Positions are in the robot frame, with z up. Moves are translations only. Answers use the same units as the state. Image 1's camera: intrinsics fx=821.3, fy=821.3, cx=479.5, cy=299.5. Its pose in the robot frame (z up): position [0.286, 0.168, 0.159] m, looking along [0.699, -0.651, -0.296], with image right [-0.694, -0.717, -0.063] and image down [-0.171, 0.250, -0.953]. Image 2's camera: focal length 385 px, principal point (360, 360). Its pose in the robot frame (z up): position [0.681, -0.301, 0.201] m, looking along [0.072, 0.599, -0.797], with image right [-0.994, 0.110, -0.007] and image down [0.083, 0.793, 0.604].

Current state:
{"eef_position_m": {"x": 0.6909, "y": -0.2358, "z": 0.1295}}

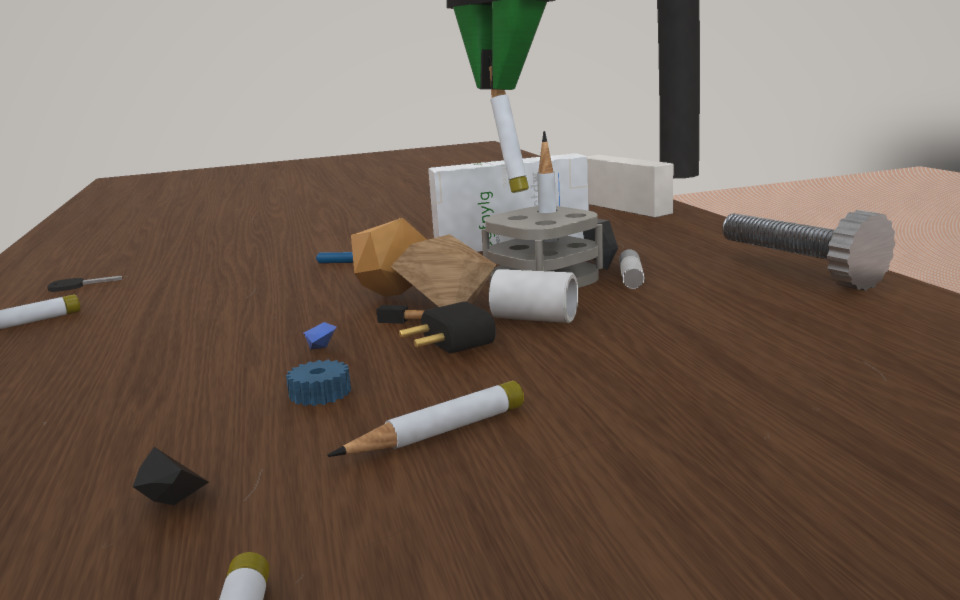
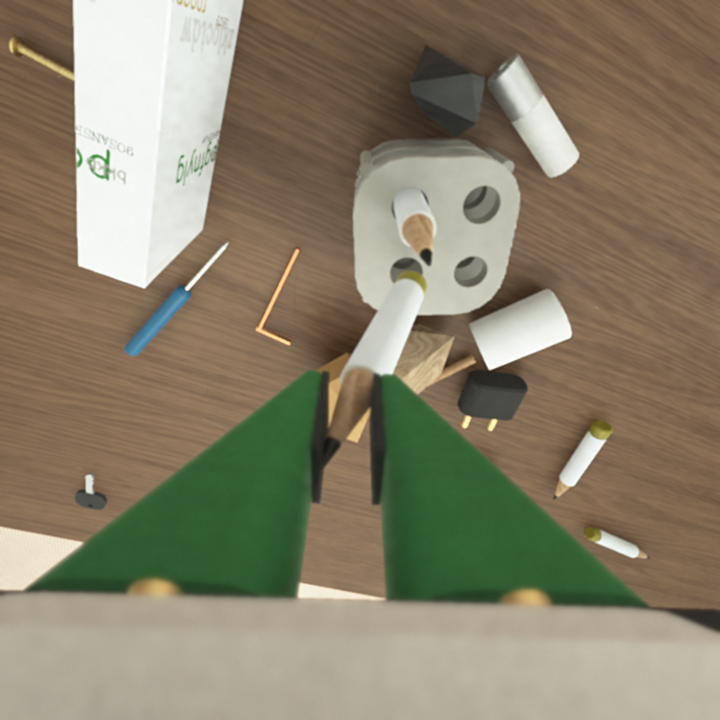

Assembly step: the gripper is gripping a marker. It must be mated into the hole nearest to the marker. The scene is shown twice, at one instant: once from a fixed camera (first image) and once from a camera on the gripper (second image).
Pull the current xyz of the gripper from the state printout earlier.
{"x": 0.6909, "y": -0.2358, "z": 0.1295}
